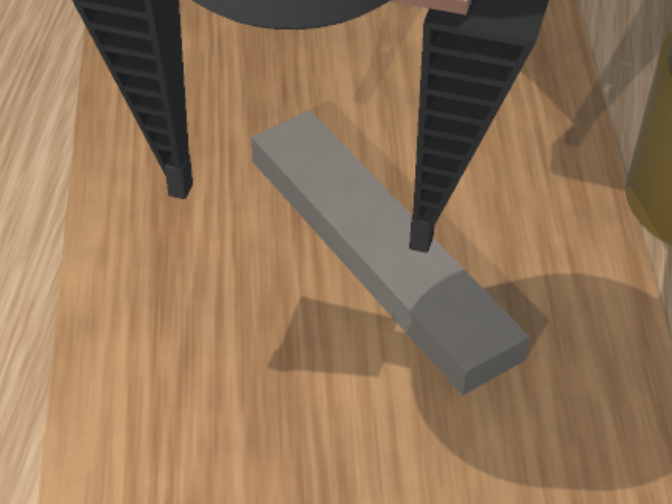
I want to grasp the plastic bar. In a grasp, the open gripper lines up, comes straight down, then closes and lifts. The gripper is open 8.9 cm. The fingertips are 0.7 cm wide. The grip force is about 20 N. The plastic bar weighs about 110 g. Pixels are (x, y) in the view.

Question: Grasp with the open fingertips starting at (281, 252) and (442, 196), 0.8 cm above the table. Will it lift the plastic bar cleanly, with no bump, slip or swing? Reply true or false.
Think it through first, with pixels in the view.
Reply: Way in: clear.
The fingers overlap it by 0.9 cm from their tips.
Width at the pads: 3.7 cm
Once gripped, the pads press on it about 10° from head-on.
Weight: about 110 g
Center of mass: (380, 242), 1.5 cm horizontally from the middle of where it's gripped
The pads can hold that.
Answer: true
